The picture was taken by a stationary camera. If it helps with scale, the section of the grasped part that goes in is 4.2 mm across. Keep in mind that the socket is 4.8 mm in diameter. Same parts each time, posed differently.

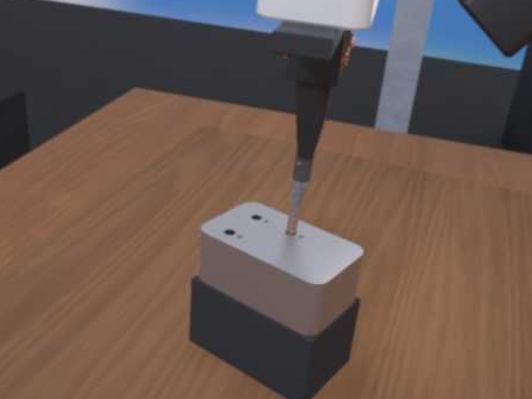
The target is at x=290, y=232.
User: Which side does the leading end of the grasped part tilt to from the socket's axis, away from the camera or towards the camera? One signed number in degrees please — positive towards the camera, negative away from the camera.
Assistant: -1
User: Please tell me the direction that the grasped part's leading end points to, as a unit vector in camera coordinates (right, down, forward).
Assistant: [-0.15, 0.87, 0.48]

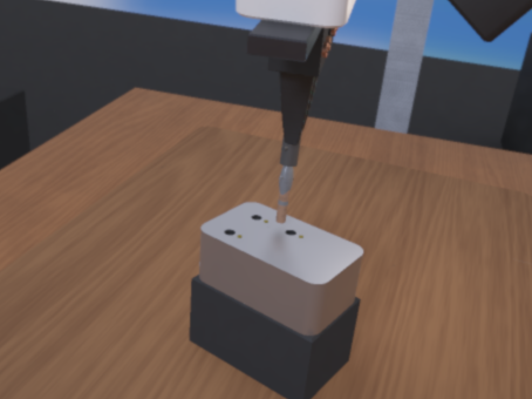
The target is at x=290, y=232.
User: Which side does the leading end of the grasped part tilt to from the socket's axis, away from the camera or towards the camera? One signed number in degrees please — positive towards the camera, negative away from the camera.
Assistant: 7
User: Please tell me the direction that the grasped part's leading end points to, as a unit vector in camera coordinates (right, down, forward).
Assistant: [-0.12, 0.93, 0.35]

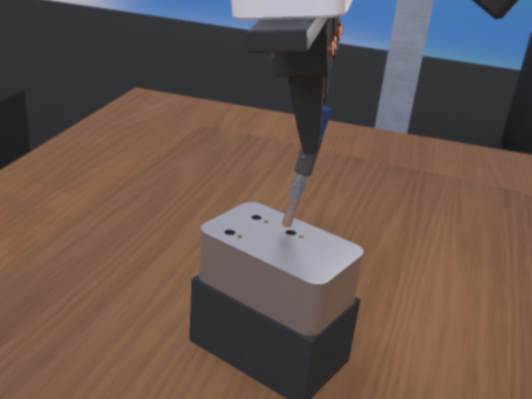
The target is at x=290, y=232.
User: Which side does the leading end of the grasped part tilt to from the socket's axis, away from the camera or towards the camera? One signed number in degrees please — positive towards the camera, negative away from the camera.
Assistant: -1
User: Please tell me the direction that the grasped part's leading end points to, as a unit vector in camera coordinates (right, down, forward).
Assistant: [-0.25, 0.85, 0.47]

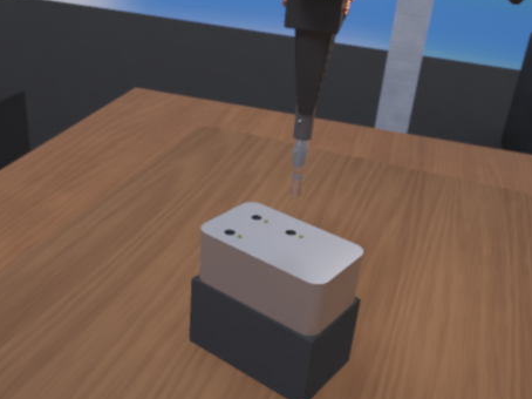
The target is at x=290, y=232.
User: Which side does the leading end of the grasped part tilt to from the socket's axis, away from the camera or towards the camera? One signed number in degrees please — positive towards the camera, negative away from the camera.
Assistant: 0
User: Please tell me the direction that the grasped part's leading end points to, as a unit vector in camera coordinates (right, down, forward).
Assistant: [-0.09, 0.88, 0.46]

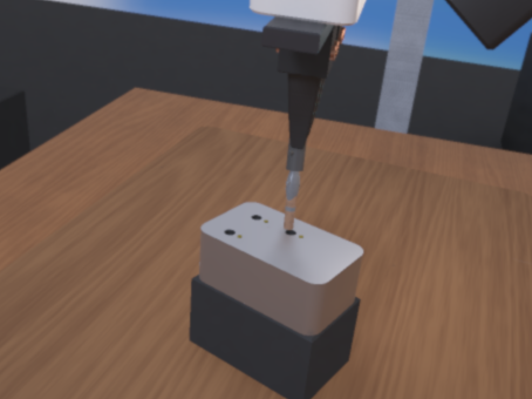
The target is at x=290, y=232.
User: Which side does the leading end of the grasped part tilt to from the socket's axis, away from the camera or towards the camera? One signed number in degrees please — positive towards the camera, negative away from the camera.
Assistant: 13
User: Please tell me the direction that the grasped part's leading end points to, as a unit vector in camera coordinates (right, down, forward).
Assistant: [-0.10, 0.96, 0.25]

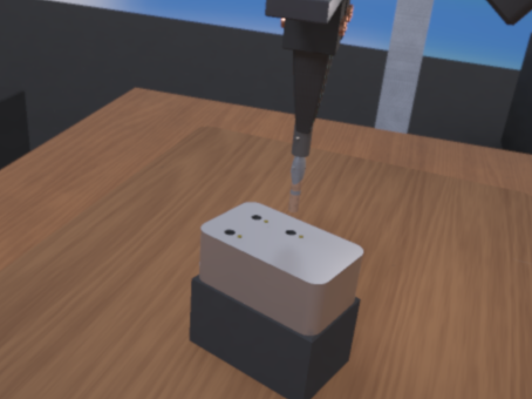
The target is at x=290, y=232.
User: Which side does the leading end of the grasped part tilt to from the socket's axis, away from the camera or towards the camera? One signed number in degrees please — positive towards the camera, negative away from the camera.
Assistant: 0
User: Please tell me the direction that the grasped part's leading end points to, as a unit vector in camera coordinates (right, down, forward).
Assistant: [-0.10, 0.88, 0.46]

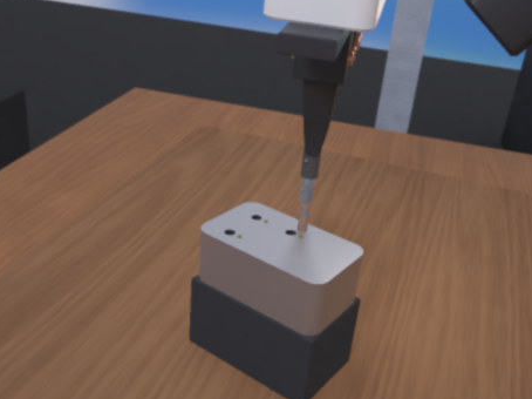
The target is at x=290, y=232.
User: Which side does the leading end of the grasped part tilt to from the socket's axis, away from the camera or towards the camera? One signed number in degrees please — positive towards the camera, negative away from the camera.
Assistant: 1
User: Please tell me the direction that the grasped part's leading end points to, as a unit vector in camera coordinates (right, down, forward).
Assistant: [-0.10, 0.89, 0.45]

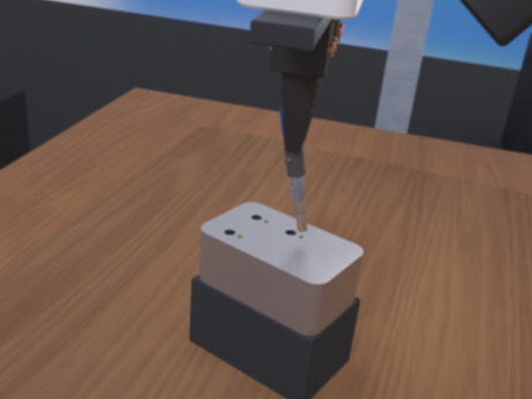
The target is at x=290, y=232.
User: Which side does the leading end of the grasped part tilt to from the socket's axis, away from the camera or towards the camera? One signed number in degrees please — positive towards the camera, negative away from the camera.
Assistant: -2
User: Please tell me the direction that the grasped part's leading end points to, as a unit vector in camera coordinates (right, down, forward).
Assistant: [0.11, 0.88, 0.47]
